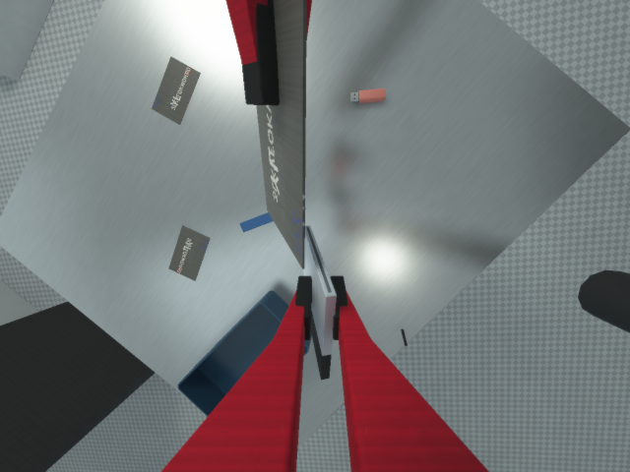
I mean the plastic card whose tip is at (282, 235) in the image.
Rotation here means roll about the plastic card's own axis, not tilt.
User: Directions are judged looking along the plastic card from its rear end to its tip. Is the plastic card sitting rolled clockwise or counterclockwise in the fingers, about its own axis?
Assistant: clockwise
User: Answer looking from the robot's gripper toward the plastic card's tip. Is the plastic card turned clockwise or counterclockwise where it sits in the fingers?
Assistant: clockwise
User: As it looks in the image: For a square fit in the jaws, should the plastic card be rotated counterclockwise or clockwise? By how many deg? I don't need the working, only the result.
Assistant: counterclockwise, 13°
